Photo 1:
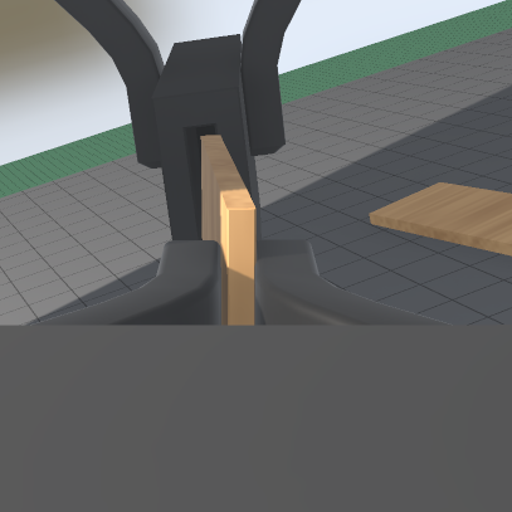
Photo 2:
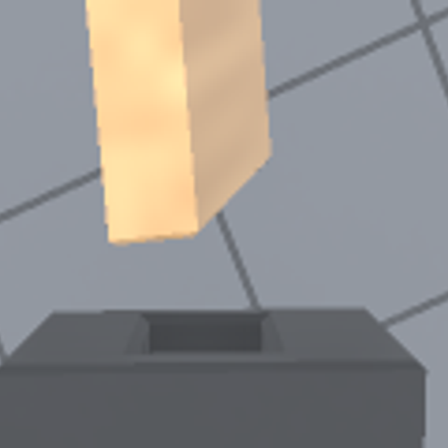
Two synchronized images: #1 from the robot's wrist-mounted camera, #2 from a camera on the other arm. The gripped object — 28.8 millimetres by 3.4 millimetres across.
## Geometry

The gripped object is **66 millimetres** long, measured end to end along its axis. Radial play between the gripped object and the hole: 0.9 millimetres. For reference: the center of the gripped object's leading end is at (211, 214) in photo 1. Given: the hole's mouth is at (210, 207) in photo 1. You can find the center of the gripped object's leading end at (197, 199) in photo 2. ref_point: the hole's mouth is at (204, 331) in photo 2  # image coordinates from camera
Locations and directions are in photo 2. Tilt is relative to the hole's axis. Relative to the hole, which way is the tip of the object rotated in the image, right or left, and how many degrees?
Right, 6 degrees
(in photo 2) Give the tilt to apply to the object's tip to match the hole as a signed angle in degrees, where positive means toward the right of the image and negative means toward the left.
-6°
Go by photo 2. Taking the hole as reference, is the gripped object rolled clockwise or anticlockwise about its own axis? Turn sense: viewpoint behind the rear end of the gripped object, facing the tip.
clockwise
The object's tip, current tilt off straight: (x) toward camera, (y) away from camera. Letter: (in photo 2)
y
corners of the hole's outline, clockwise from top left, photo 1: (185, 129), (214, 125), (234, 282), (206, 285)
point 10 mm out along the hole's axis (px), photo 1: (208, 224)
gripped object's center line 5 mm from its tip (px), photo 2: (187, 76)
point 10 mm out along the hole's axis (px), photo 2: (207, 86)
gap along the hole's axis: 0.55 cm
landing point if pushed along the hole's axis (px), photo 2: (196, 331)
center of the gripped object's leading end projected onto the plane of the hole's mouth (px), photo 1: (212, 205)
